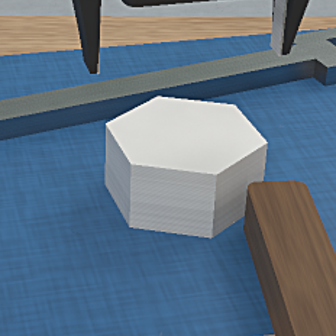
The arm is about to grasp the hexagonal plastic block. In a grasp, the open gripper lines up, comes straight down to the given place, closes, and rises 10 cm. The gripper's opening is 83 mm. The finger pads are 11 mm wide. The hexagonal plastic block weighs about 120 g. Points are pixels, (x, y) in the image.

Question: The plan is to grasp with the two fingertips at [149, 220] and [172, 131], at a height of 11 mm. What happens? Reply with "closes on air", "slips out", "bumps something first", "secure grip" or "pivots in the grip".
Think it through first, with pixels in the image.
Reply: Way in: clear.
The fingers overlap it by 23 mm from their tips.
Width at the pads: 66 mm
Once gripped, the pads press on it head-on.
Weight: about 120 g
Center of mass: [183, 164], 11 mm horizontally from the middle of where it's gripped
The pads can hold that.
Answer: secure grip
